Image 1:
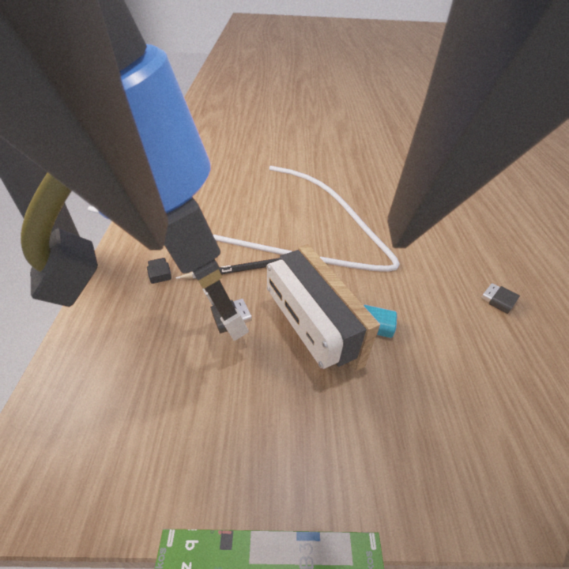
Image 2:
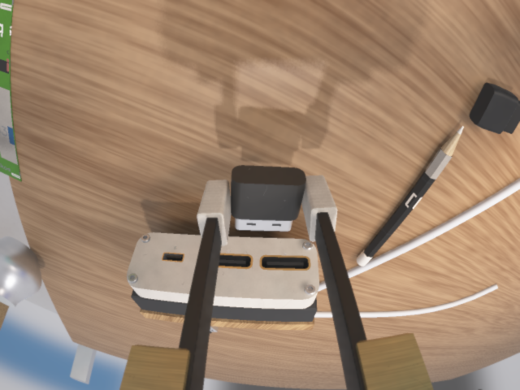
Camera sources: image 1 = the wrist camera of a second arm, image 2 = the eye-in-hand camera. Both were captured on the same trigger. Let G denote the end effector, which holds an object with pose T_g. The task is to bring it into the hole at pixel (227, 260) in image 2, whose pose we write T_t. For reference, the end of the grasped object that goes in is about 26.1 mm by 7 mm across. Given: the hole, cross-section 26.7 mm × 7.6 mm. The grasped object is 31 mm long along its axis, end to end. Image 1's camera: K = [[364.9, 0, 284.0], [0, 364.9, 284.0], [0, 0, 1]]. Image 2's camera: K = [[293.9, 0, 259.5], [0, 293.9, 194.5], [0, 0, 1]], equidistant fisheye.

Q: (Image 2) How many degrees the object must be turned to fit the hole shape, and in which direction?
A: 3.8° clockwise

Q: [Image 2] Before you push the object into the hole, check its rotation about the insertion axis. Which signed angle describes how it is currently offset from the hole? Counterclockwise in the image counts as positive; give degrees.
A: +3.8°

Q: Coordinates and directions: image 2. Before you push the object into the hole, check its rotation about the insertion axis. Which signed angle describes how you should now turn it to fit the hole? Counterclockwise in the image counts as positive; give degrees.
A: -3.8°

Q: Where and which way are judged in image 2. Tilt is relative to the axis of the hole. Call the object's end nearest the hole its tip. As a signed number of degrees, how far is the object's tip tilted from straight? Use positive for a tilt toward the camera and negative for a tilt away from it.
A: +2.0°

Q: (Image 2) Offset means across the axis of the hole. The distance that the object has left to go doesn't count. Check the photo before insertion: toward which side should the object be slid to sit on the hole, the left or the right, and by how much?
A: The left, 20.0 mm

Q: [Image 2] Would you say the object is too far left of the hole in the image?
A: No

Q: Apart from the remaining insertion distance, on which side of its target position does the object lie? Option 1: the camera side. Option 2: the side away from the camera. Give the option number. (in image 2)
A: 1

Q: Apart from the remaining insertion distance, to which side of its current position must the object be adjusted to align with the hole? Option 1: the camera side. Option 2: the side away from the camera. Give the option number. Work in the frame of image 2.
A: 2

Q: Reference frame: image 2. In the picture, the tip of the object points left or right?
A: left

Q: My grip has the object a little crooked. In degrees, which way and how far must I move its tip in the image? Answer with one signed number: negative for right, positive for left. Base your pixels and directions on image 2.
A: -5.0°
